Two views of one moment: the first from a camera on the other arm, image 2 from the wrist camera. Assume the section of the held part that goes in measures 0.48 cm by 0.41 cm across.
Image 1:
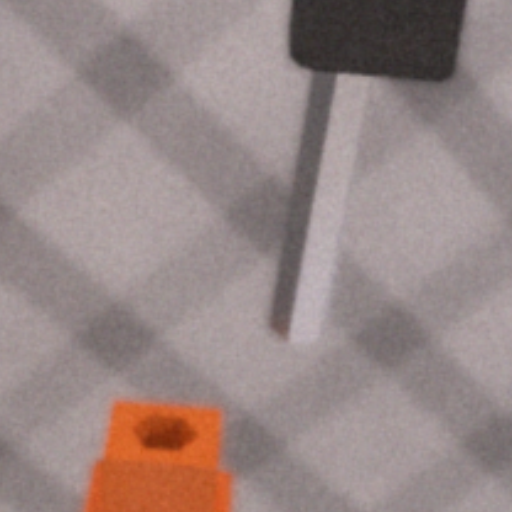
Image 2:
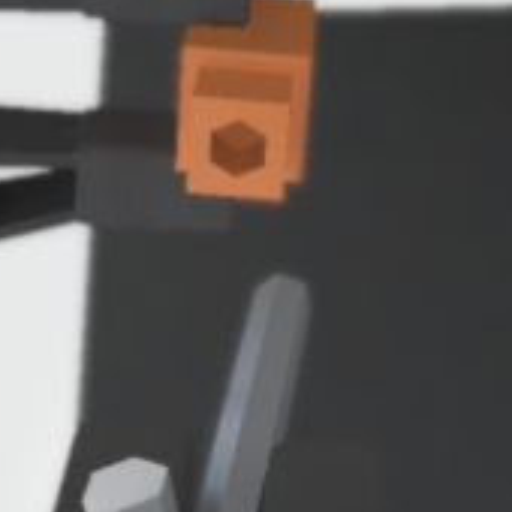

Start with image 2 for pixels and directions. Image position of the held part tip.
[283, 296]
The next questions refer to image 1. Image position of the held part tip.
[295, 330]
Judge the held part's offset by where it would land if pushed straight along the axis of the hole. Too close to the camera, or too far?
Too far.
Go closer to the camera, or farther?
Closer.
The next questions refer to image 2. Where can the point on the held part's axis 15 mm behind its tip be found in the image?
[259, 400]
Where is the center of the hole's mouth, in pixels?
[237, 148]
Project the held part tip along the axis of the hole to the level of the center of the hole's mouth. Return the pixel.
[287, 255]
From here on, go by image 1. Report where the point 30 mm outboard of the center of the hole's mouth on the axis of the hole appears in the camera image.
[192, 63]
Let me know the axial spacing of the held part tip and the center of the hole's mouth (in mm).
7.4
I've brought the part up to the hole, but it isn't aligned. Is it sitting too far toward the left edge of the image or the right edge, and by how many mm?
The right edge, 9.4 mm
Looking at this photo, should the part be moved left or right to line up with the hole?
It should be moved left.
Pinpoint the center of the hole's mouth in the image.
[164, 432]
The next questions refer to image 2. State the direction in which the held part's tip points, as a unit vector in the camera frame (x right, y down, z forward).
[0.06, -0.46, 0.88]
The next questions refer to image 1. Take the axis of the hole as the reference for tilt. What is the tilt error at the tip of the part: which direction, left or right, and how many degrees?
Left, 3°
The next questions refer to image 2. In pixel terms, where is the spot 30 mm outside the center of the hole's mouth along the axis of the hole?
[208, 327]
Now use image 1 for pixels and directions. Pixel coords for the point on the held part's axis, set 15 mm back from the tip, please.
[327, 161]
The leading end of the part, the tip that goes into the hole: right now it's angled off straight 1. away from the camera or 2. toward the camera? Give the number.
1
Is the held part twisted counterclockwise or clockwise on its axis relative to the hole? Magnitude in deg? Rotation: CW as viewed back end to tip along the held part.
13 deg counterclockwise
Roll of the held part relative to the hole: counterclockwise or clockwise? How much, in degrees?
13 deg counterclockwise
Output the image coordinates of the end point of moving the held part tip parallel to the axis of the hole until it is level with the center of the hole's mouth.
[285, 408]
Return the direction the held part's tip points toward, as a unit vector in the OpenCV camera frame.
[-0.15, 0.81, 0.57]
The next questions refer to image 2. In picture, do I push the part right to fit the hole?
No
